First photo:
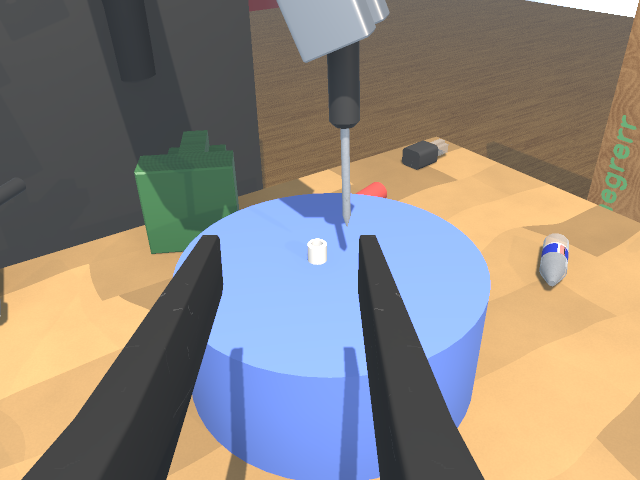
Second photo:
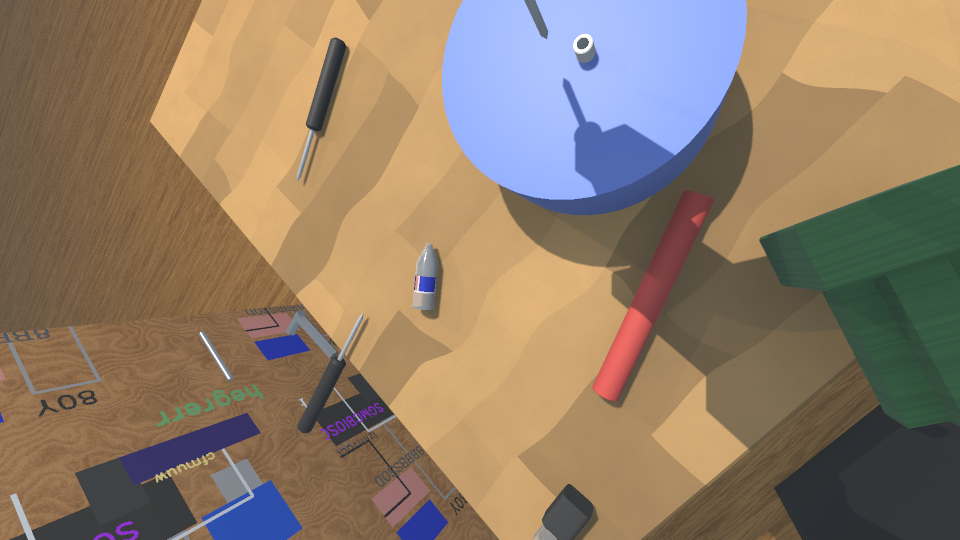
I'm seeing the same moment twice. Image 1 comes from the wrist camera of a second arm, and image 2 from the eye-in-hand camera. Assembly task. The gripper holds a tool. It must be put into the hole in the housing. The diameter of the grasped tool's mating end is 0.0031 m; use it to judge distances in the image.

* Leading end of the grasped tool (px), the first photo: (347, 226)
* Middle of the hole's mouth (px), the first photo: (317, 243)
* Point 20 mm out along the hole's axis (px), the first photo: (315, 198)
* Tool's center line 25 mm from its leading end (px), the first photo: (345, 164)
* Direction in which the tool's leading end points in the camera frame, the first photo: [0.04, 0.90, 0.44]
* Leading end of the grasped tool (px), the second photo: (546, 38)
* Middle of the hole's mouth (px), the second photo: (582, 43)
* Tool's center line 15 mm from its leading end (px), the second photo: (537, 18)
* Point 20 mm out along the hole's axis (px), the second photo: (573, 13)
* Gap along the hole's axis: 9 mm
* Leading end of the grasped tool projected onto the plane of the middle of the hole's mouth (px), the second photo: (552, 50)
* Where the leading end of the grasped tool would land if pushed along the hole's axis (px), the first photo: (346, 247)
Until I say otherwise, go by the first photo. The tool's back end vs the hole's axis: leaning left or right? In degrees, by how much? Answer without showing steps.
1° left
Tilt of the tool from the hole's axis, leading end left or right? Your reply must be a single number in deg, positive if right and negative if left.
1
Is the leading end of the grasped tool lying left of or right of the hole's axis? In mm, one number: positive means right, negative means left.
12
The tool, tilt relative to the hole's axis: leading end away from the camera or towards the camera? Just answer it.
Towards
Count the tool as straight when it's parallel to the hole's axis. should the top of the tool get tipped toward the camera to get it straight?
yes
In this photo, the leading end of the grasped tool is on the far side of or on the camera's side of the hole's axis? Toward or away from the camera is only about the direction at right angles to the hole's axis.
Camera's side
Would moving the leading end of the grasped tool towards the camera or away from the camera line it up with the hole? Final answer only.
Away
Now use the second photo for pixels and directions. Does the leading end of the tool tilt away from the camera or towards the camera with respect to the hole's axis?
Away
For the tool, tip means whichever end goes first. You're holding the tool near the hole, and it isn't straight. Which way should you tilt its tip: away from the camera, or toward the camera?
toward
